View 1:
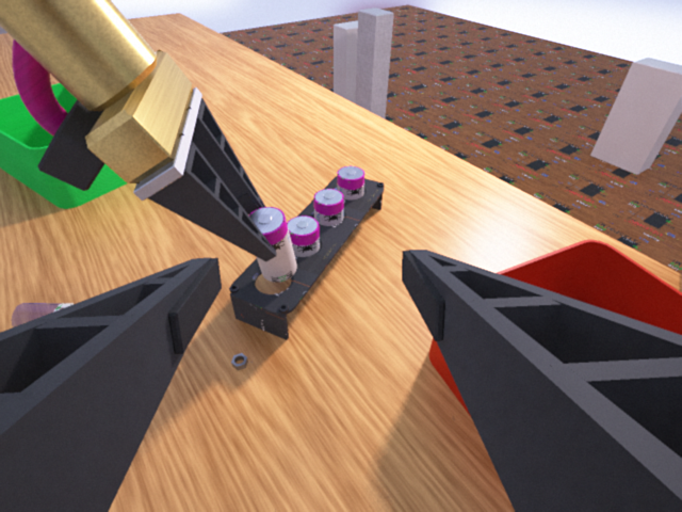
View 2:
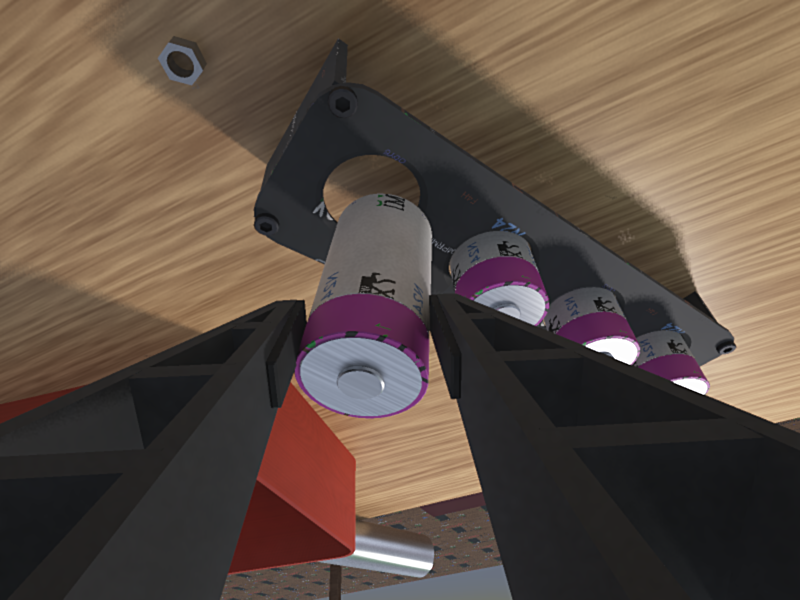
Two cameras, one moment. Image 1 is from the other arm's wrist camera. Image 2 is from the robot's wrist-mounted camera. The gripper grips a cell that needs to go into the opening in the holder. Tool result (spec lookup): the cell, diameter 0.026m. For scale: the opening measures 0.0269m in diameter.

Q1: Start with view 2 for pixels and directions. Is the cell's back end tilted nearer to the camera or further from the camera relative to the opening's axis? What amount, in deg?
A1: 6.0 degrees nearer

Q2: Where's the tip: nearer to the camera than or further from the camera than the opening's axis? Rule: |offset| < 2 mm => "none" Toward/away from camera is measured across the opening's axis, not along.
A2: Further

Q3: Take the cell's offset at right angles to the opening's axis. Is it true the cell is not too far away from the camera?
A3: No

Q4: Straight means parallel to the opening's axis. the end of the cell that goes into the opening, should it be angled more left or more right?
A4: left

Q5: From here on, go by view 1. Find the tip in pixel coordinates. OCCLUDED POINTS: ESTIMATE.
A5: [279, 268]

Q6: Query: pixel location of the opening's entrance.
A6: [273, 280]

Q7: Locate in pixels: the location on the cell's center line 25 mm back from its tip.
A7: [272, 245]

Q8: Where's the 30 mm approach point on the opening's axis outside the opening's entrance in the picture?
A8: [268, 249]

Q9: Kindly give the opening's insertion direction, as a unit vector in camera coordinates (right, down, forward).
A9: [-0.01, 0.75, 0.66]

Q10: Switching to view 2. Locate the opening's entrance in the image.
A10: [372, 201]

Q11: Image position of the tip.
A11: [384, 235]

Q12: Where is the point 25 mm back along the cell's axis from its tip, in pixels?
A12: [374, 295]

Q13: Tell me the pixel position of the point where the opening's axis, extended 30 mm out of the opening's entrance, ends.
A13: [374, 277]

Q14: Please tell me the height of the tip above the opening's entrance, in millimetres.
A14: 8.3

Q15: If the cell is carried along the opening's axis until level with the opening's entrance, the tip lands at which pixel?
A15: [383, 217]

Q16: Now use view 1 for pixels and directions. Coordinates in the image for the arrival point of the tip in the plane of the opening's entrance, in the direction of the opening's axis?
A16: [280, 276]

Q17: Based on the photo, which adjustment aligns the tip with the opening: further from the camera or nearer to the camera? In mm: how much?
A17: 2.6 mm nearer

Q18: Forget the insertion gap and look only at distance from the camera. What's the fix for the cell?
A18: Move it toward the camera.
